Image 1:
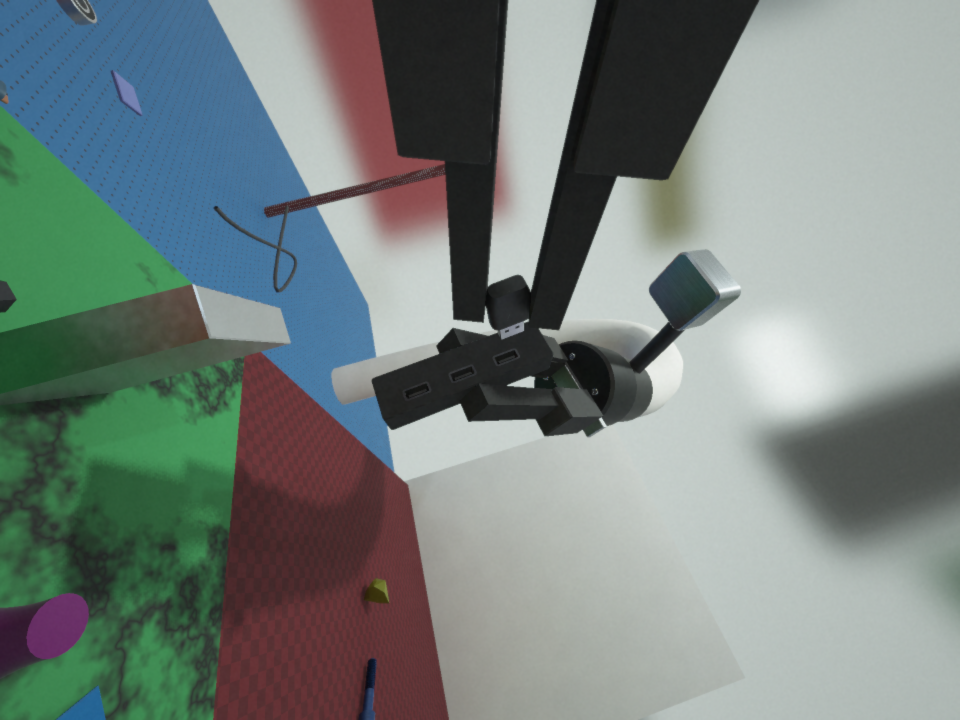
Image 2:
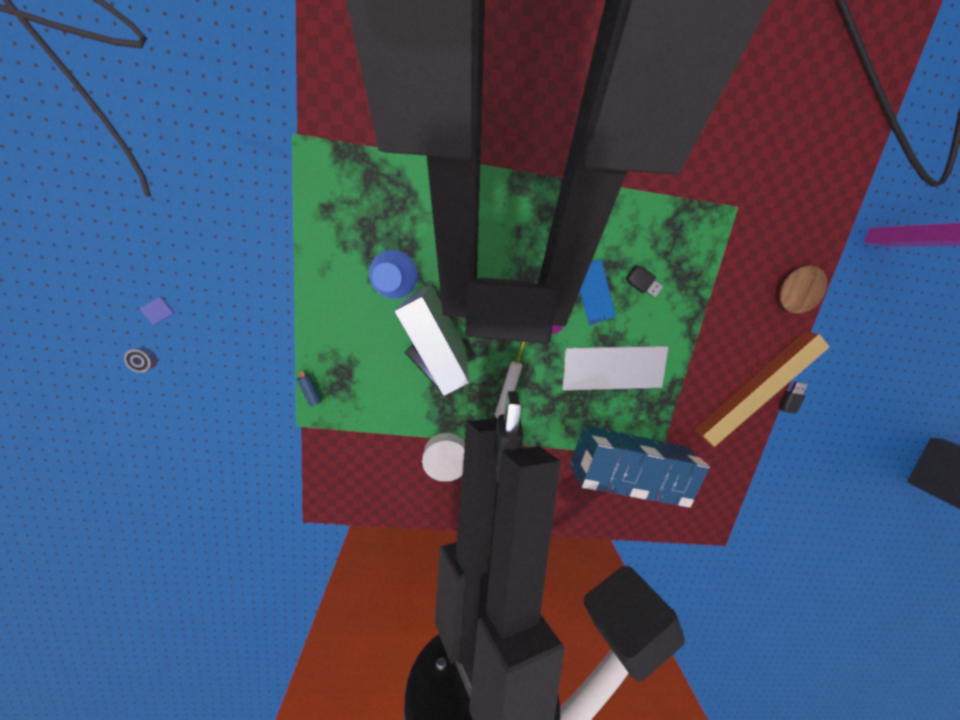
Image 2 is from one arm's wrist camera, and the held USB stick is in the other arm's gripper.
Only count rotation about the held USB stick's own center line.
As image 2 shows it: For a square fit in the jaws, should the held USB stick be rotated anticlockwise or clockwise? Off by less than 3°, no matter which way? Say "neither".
anticlockwise

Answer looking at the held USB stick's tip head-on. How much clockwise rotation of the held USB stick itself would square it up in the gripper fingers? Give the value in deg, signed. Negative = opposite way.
-26

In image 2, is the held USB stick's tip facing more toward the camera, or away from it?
toward
